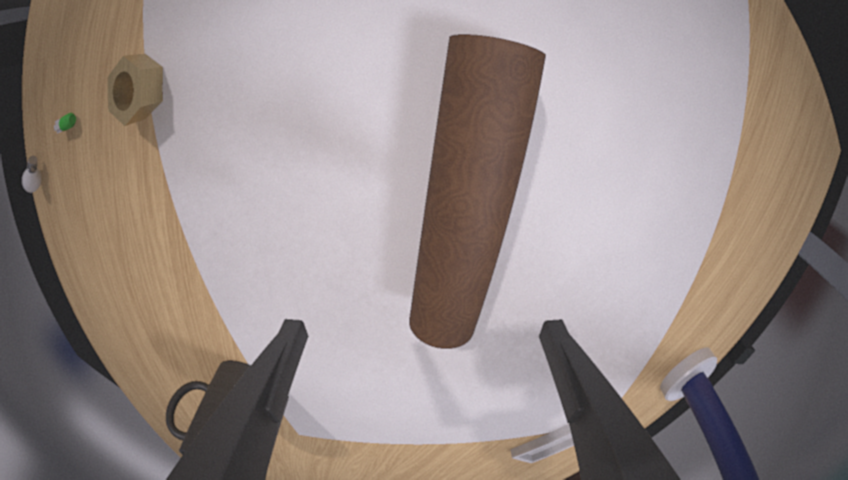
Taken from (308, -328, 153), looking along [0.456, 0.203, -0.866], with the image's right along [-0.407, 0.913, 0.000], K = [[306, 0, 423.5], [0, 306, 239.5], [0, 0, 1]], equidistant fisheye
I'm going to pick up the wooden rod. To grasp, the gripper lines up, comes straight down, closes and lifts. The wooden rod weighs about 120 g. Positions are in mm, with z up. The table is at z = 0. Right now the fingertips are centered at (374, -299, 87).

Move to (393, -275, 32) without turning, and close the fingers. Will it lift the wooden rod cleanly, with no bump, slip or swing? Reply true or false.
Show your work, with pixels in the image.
Open fingertips: (375, 289) and (523, 288)
Their height above the table: 32 mm
Way in: clear.
The fingers overlap it by 9 mm from their tips.
They meet a corner or a slope.
That's too steep for friction to hold.
Answer: false

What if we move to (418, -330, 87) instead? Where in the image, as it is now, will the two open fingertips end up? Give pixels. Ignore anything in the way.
(228, 362) and (402, 381)

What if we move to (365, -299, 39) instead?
(343, 237) and (518, 237)

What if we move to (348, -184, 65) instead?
(588, 323) and (692, 307)
